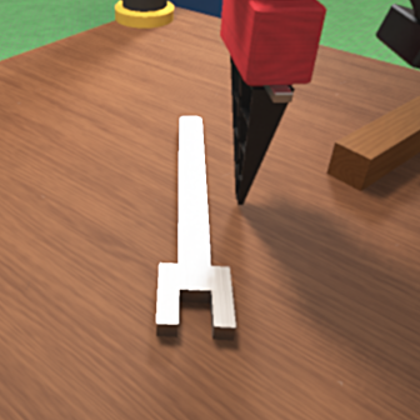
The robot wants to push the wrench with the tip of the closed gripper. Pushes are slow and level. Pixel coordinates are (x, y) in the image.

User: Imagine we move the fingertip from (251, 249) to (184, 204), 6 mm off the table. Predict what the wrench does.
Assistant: It slides along with almost no turn.
